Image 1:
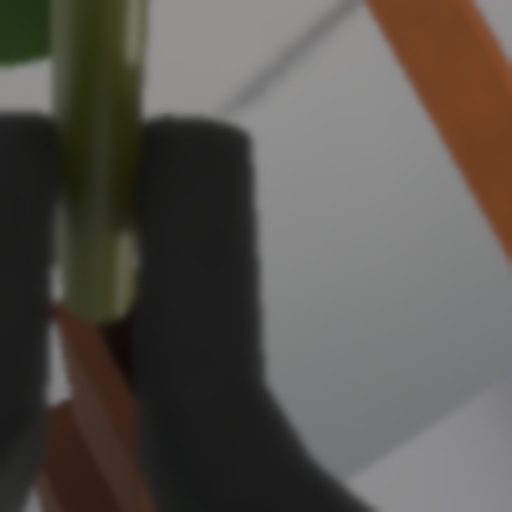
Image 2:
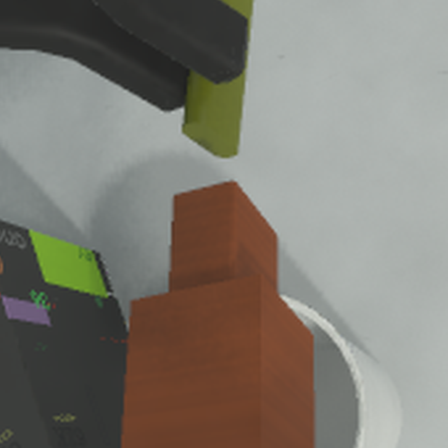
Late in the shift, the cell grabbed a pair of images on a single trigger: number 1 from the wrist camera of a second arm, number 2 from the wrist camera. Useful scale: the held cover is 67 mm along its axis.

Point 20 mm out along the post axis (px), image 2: (194, 277)
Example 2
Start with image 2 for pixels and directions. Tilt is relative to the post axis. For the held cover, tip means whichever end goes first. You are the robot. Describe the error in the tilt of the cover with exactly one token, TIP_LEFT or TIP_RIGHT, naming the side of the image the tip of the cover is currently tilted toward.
TIP_LEFT
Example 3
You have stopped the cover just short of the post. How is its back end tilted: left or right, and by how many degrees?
Right, 4°
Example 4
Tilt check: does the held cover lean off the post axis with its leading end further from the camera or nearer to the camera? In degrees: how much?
Further, 6 deg
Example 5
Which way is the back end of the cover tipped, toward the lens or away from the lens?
Toward the lens
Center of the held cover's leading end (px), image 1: (147, 353)
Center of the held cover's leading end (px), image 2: (226, 214)
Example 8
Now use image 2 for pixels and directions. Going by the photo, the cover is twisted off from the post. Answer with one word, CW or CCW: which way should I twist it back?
CCW
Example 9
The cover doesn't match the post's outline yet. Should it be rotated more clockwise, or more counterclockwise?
It should be rotated more counterclockwise.
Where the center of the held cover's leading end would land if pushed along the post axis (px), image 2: (235, 133)
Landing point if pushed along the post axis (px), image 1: (155, 246)
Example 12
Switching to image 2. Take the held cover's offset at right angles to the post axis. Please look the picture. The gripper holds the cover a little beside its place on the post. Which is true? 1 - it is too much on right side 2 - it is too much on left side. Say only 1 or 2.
1
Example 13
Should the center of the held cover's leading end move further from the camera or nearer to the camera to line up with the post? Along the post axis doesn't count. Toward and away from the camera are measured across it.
Further
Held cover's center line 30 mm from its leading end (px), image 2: (222, 440)
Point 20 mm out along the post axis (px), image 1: (84, 425)
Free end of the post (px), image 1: (90, 256)
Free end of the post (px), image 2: (210, 140)
